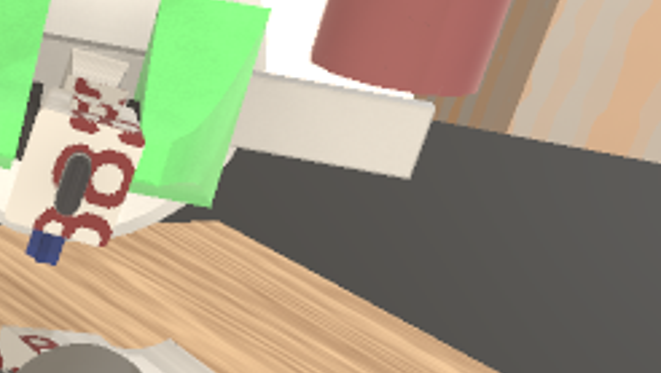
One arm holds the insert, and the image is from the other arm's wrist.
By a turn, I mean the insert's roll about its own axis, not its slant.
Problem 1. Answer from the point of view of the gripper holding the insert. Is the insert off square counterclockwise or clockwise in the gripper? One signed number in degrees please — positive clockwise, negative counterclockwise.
-5
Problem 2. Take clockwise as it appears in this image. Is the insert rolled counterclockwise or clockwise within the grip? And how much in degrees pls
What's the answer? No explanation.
clockwise, 5°
